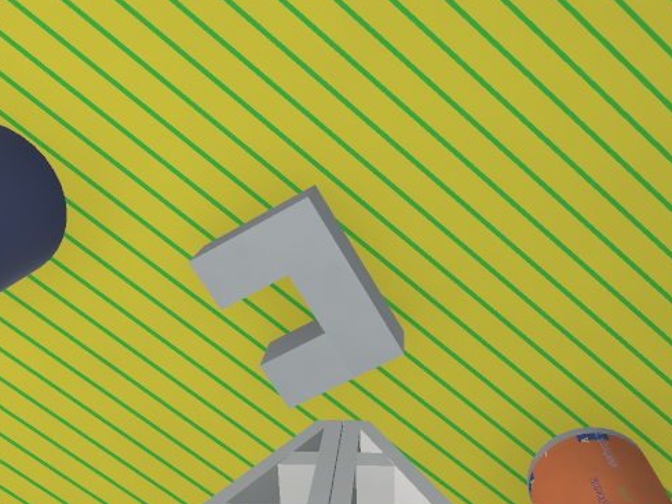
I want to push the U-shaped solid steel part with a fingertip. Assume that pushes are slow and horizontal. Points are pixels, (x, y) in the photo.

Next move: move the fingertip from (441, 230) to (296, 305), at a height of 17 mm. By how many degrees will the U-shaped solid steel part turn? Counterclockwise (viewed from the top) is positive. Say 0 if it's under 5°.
0
